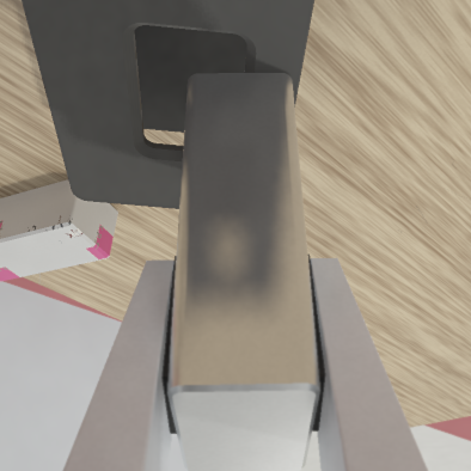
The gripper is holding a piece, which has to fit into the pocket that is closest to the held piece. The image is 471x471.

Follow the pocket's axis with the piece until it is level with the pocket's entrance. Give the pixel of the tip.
(241, 128)
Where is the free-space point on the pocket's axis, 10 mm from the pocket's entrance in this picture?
(185, 136)
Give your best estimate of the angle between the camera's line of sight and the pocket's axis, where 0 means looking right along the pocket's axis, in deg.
45
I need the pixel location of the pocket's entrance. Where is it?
(189, 102)
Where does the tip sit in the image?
(240, 135)
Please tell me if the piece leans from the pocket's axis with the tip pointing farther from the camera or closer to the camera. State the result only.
Farther
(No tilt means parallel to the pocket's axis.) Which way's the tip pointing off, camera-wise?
Away from the camera.
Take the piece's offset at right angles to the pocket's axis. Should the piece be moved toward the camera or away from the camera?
toward the camera
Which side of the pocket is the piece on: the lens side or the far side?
the far side
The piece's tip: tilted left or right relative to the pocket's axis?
Left
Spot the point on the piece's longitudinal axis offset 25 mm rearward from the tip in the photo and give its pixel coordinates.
(241, 217)
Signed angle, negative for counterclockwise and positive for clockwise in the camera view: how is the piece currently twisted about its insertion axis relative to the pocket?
-4°
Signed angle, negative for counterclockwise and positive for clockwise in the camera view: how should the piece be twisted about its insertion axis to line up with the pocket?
4°
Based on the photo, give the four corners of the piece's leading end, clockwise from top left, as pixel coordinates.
(190, 74), (289, 73), (282, 186), (200, 187)
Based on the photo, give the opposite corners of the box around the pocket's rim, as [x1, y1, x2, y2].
[130, 29, 247, 161]
